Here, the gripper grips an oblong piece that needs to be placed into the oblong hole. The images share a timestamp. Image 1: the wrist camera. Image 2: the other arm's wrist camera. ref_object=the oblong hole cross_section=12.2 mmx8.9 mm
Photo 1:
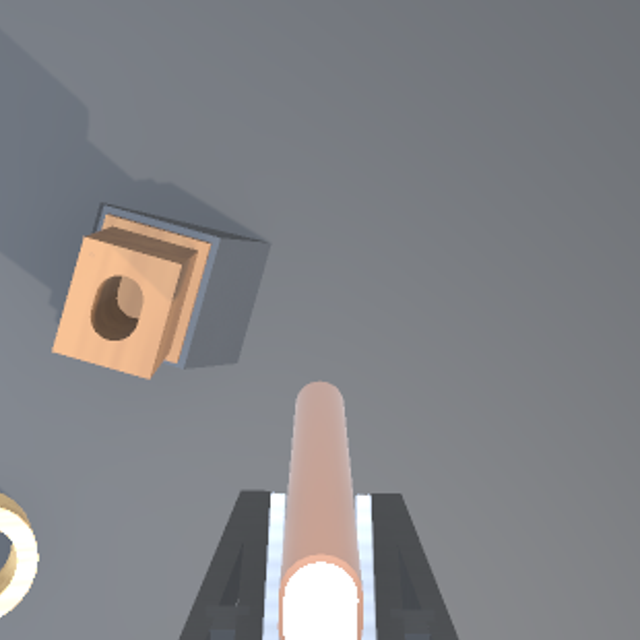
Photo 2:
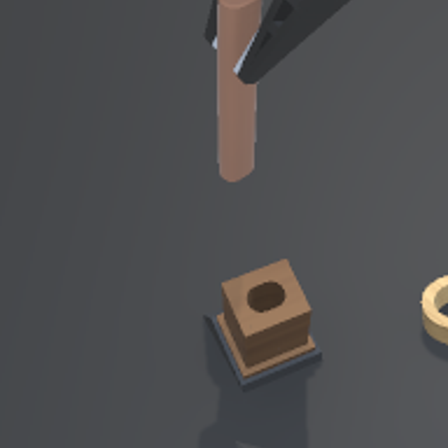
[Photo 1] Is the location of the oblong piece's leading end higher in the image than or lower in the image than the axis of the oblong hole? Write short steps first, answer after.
Tip at [319, 414], oblong hole at [116, 308]
Gap along the axis ≈ 7.8 mm
Pushed straight in, it lands at [319, 403]
Its miss has a component of 94.9 px down in the image
Scale that way ≈ 5.41 px/mm
Offset = 94.9 / 5.41 = 17.5 mm
Final answer: lower

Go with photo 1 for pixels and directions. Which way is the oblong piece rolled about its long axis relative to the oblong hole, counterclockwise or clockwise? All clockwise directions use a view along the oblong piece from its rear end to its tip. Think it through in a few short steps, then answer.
Across its tip, its midline runs from [298, 413] to [340, 414]
Matched to the oblong hole, that would run from [299, 408] to [339, 419]
So it's rolled about 15° counterclockwise
Final answer: counterclockwise

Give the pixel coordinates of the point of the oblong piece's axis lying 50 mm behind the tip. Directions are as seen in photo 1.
[320, 510]

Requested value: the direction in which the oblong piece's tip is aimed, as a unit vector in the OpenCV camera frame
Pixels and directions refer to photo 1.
[0.01, -0.01, 1.00]

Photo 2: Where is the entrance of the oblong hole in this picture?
[266, 296]

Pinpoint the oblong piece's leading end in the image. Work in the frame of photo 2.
[236, 168]

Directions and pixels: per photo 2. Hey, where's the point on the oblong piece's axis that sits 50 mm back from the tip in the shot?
[237, 69]

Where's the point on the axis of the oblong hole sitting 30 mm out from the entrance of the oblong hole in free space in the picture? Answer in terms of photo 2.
[267, 250]

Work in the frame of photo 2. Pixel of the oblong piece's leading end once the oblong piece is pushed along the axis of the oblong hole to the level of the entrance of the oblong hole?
[236, 181]

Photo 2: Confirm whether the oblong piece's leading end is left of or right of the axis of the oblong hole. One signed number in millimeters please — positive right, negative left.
-9.3
